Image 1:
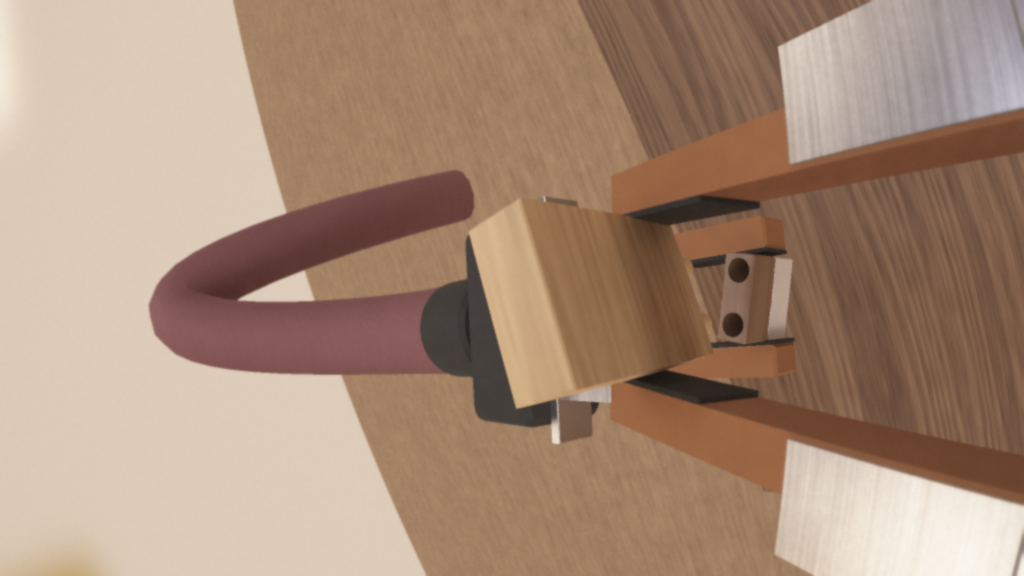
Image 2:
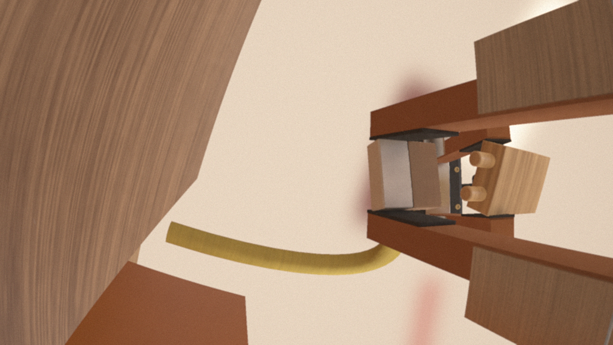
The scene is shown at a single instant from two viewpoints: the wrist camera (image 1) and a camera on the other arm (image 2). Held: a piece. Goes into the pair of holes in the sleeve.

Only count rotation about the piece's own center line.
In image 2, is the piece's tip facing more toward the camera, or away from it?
Toward
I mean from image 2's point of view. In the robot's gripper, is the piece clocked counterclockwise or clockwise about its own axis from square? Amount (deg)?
Clockwise, 20 degrees
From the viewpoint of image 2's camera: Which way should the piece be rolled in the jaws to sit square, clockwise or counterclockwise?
Counterclockwise
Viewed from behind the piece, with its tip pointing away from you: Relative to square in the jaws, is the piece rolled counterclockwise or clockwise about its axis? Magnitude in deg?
Counterclockwise, 20 degrees
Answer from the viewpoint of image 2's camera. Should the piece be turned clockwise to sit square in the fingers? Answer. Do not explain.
No
